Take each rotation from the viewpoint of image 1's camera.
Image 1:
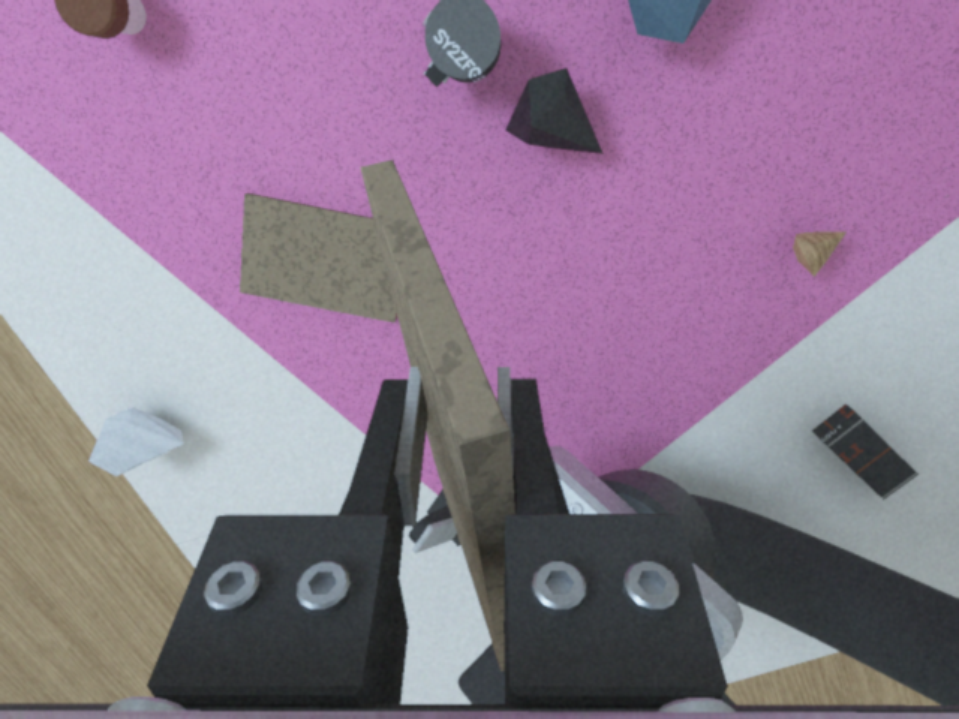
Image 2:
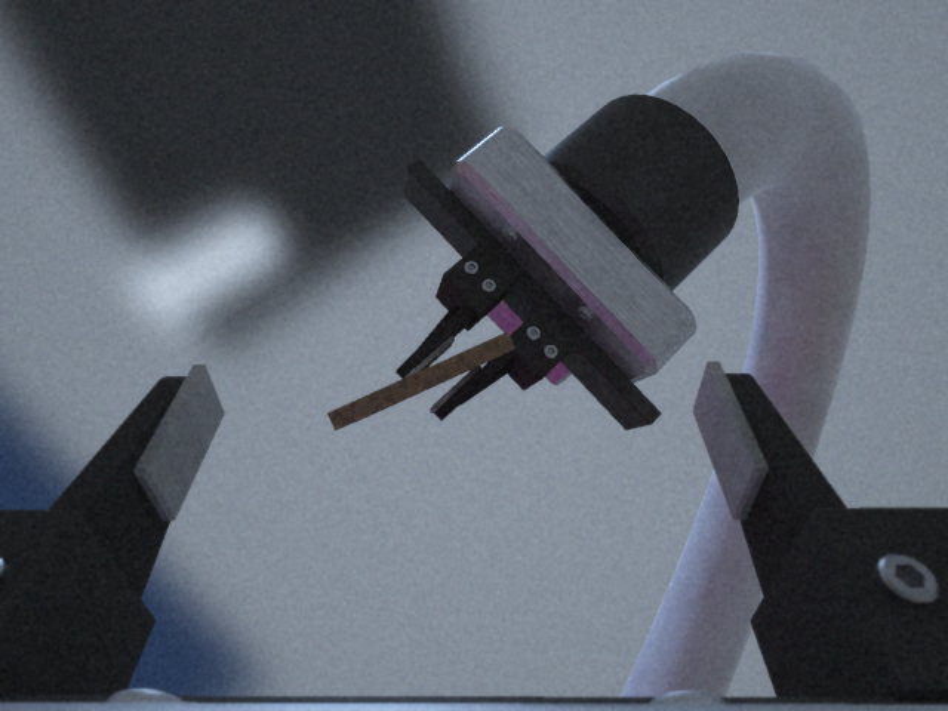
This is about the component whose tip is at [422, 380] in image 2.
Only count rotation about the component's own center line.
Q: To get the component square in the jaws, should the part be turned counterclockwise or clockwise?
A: Clockwise
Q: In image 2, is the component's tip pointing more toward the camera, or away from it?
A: Toward
